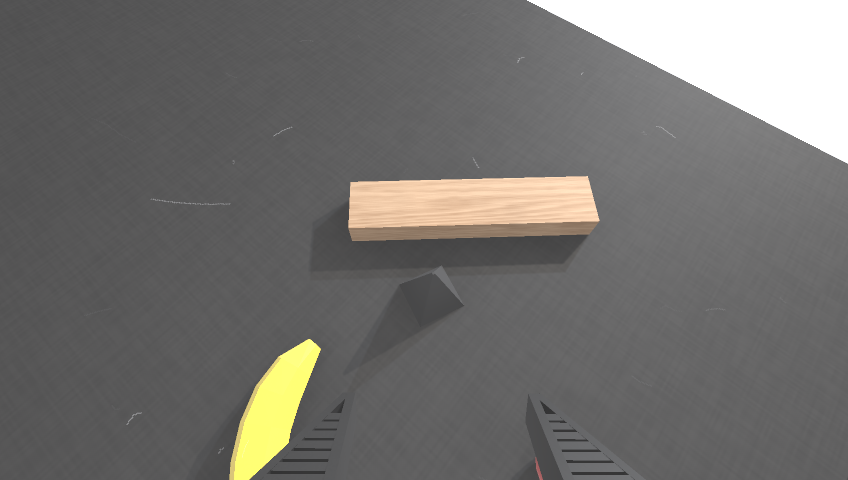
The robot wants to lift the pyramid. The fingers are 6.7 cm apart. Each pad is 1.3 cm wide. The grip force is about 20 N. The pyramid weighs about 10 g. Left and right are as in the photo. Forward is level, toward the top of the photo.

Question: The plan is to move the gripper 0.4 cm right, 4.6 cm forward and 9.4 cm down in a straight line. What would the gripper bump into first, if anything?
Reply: The table
